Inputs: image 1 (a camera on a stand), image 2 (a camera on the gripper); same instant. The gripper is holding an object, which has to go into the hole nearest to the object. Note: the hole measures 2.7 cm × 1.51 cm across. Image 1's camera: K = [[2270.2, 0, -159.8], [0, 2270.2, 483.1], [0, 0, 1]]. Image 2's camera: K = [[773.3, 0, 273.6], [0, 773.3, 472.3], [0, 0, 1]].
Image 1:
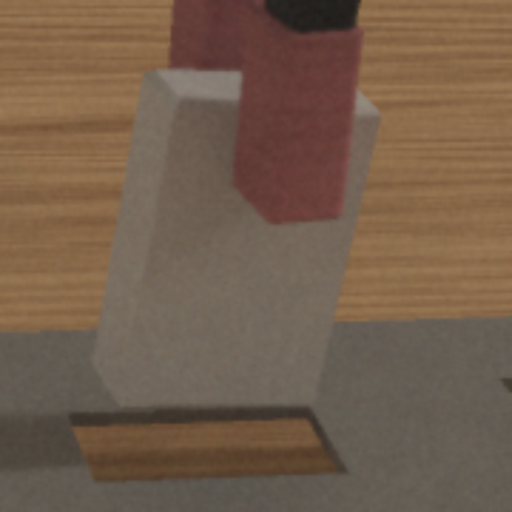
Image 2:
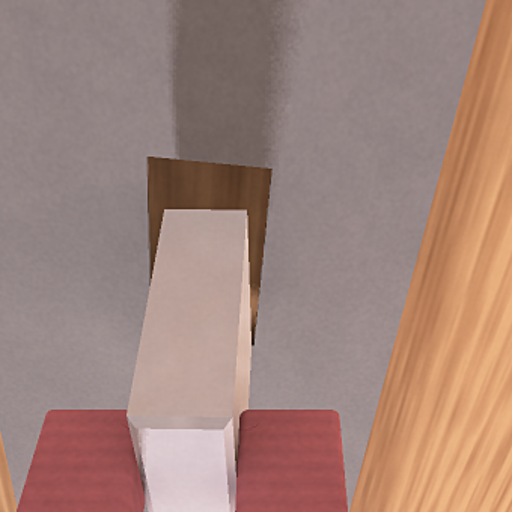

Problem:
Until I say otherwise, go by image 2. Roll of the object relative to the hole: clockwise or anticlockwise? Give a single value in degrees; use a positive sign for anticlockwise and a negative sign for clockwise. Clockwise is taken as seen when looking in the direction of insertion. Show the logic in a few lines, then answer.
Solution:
Across its tip, its midline runs from (181, 279) to (243, 280)
Matched to the hole, that would run from (180, 277) to (243, 283)
So it's rolled about 6° anticlockwise
Final answer: 6
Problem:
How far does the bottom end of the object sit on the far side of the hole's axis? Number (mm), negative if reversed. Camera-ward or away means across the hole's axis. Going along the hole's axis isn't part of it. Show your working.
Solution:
Image 2: tip at (212, 280), hole at (205, 260)
Image 1: tip at (200, 390), hole at (205, 442)
Let g be the gap along the axis, d the offset away from image 2's camera, and s the offset to the right in image 2
s ≈ 1.1 mm
In image 2 it looks 2.3 mm out along the axis: 0.53 g + 0.85 d - 0.01 s = 2.3
In image 1 it looks 5.4 mm out along the axis: 0.88 g + 0.11 d + 0.46 s = 5.4
Solving: g = 5.7 mm, d = -0.8 mm
Final answer: -0.8
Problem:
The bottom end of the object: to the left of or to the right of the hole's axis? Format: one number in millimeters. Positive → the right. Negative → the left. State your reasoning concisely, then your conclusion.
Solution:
Tip at (212, 280), hole at (205, 260)
Gap along the axis ≈ 5.7 mm
Pushed straight in, it lands at (214, 256)
Its miss has a component of 8.3 px to the right
Scale that way ≈ 7.56 px/mm
Offset = 8.3 / 7.56 = 1.1 mm
Final answer: 1.1
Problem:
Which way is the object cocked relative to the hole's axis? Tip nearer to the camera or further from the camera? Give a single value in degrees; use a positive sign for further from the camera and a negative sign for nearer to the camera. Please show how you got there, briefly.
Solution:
If it were straight, the object would be seen about 34° from end-on
It's seen about 39° from end-on
Its tail end leans 39 - 34 = 5° further from the camera, so its tip points nearer to the camera
Final answer: -5
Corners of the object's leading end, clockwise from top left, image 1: (99, 373), (274, 373), (301, 408), (122, 409)
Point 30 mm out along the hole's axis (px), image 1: (234, 179)
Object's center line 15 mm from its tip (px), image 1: (227, 261)
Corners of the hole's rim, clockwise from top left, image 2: (146, 156), (272, 168), (254, 345), (150, 337)
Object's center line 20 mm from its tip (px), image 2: (199, 393)
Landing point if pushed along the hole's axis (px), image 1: (195, 437)
